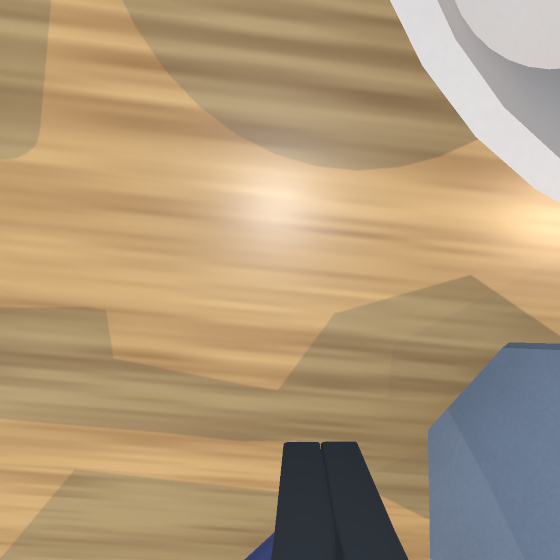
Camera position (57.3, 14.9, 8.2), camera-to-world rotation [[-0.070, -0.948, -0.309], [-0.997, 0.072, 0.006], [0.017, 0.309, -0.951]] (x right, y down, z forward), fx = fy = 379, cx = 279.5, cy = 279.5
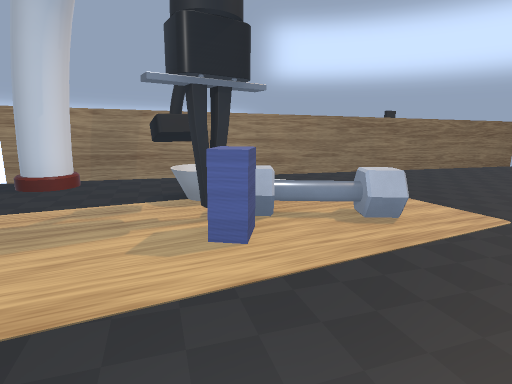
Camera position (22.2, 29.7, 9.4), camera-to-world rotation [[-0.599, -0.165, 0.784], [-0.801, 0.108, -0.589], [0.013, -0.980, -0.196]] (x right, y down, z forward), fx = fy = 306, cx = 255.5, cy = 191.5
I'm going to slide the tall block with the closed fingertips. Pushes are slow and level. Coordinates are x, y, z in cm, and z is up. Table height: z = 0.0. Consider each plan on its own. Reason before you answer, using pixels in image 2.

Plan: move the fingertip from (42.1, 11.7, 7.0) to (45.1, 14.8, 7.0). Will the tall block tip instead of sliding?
Center of mass: (233, 191)
Path: (283, 160) to (234, 158)
The push is 7.0 cm up, and the edge of the base is 1.7 cm past the center of mass.
Tipping takes table friction over about 0.2, and most tables have more.
Answer: Yes.

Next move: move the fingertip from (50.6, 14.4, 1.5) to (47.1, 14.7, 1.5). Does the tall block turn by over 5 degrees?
Center of mass: (233, 191)
Path: (210, 205) to (225, 213)
Looking along the push, its line passes 0.2 cm left of the center of mass.
That leaves almost no lever to turn it.
Answer: No
